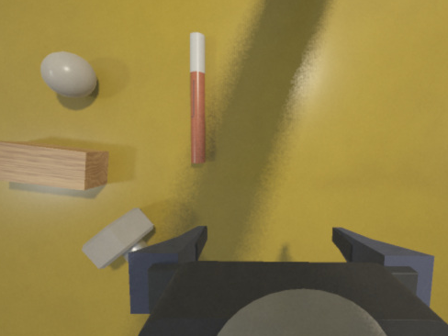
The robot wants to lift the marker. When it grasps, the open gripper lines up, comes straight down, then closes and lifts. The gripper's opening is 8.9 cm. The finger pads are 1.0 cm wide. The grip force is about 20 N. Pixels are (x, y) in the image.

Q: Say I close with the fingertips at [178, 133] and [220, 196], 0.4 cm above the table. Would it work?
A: No.
